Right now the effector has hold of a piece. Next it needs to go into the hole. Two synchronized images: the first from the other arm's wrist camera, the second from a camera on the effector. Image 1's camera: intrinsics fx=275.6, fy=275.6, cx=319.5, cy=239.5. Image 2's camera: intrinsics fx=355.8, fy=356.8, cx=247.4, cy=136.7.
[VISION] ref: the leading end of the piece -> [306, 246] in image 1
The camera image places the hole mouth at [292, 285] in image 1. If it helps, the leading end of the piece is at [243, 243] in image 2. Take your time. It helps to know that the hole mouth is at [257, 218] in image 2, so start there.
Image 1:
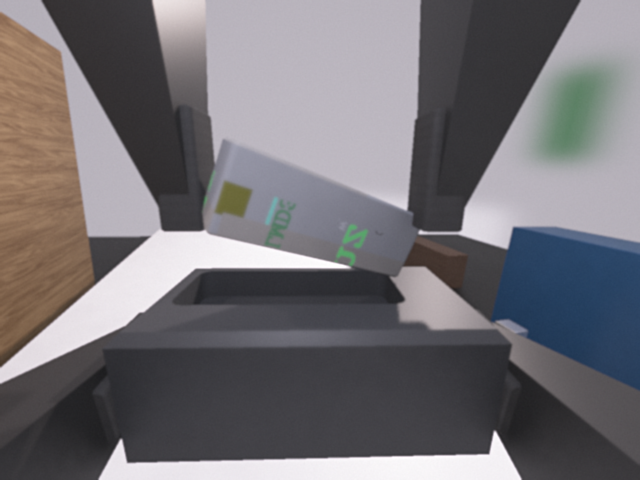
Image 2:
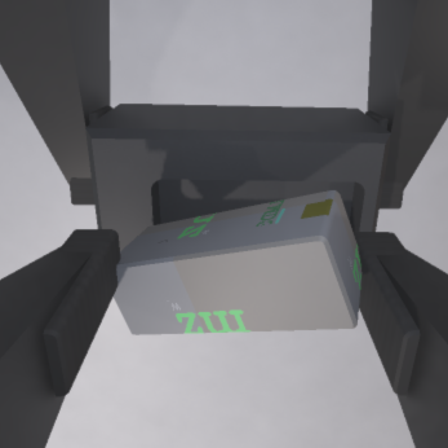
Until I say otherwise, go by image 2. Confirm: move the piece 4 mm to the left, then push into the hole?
Not yet. That move goes the wrong way. Swing the piece's back end 21.2° to the right, pivoting on its leading end. Turn it 23.4° clockwise, as seen from its back end. Shift the piece 4 mm to the right. Then slide it straight in.
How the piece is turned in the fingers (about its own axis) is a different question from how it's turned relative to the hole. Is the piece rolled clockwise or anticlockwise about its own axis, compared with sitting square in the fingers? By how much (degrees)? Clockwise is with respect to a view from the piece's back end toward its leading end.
anticlockwise, 23.5°
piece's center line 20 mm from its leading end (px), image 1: [332, 183]
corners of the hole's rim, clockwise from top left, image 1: [166, 305], [203, 271], [385, 270], [409, 303]
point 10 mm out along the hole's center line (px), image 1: [292, 254]
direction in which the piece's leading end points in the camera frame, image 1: [-0.37, 0.91, 0.21]
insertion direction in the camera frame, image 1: [-0.01, 0.97, 0.25]
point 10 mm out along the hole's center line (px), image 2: [259, 237]
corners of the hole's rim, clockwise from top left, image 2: [150, 179], [366, 182], [356, 253], [155, 252]
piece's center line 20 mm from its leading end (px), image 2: [212, 293]
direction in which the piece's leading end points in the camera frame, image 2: [0.34, -0.30, 0.89]
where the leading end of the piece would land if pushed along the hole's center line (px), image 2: [243, 219]
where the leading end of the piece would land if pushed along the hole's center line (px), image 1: [307, 284]
